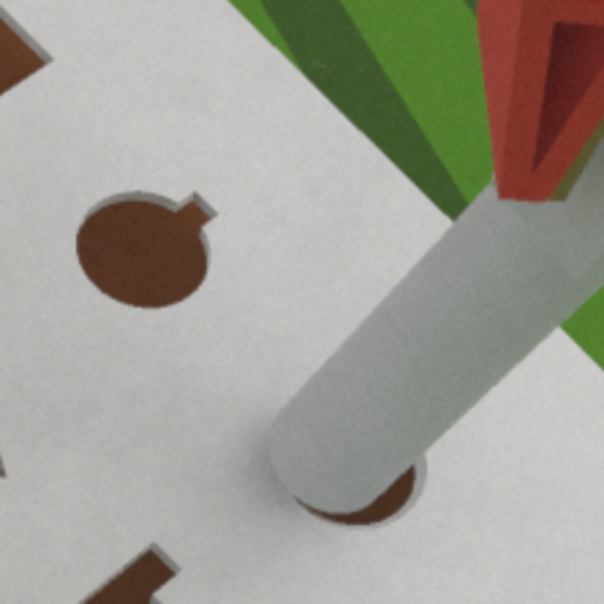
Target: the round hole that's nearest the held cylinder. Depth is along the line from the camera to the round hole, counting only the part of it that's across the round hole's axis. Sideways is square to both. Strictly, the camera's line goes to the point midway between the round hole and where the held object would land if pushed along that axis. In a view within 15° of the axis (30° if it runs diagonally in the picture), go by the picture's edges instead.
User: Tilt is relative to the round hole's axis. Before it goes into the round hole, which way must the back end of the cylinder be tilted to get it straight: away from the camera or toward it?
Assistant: The back end must be tilted 5° toward the camera.
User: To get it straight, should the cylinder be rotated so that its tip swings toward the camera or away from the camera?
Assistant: Away from the camera
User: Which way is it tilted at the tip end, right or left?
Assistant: left
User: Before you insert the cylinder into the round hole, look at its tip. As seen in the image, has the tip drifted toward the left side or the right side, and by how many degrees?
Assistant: The left side, 10 degrees
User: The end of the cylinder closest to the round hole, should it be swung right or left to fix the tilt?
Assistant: It should be swung right.
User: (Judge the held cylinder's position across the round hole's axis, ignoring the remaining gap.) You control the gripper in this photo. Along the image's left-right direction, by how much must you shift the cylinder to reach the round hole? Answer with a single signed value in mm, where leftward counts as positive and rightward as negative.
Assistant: -2 mm
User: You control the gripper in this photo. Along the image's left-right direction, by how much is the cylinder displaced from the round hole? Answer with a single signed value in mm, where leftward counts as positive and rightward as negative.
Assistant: +2 mm
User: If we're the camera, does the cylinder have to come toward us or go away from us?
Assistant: away from us
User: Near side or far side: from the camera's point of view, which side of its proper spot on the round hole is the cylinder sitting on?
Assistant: Near side
